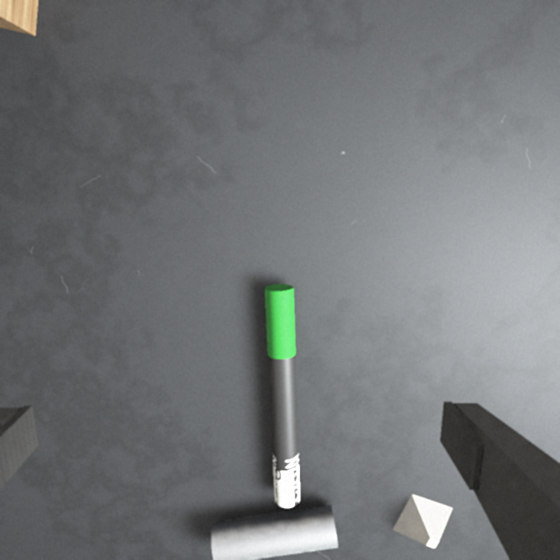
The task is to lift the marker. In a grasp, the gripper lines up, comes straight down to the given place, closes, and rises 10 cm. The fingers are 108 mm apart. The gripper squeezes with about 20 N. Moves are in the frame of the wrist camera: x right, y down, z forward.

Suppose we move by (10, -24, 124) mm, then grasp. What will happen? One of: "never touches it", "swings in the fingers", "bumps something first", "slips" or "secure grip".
never touches it
